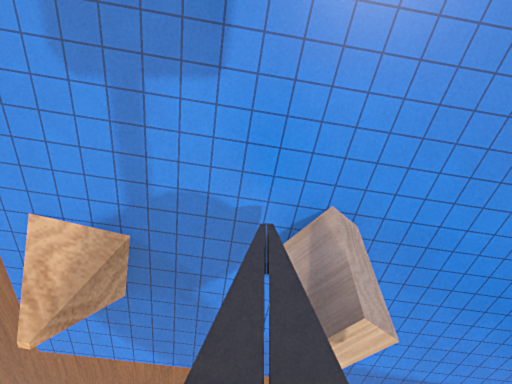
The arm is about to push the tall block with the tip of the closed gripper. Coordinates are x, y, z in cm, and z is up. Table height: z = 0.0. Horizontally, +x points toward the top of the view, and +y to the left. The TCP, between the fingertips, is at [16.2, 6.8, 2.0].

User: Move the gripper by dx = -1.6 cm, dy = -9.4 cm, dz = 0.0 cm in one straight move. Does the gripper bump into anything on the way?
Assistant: Yes
